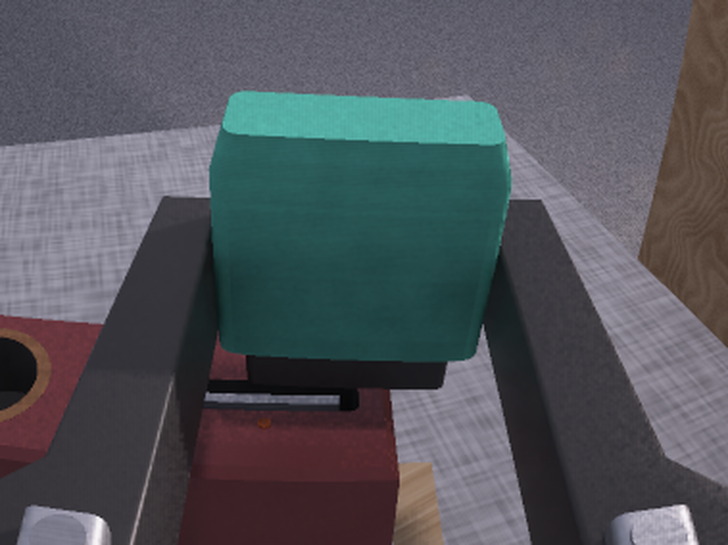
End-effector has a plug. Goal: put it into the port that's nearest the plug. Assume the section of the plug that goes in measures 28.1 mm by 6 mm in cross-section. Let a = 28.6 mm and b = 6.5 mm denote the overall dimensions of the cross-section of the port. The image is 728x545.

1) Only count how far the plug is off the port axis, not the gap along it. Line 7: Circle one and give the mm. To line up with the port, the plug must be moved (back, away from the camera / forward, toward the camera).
Back, away from the camera, 4 mm
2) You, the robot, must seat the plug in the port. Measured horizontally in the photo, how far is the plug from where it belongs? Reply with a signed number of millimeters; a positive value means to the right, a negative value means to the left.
+12 mm
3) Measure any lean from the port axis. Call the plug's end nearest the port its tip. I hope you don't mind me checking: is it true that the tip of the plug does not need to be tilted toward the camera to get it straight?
No
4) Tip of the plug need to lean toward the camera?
Yes
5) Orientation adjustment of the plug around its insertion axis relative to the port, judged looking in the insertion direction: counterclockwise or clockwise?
counterclockwise
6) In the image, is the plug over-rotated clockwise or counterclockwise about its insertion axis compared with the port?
clockwise
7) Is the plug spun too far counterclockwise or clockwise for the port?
Clockwise
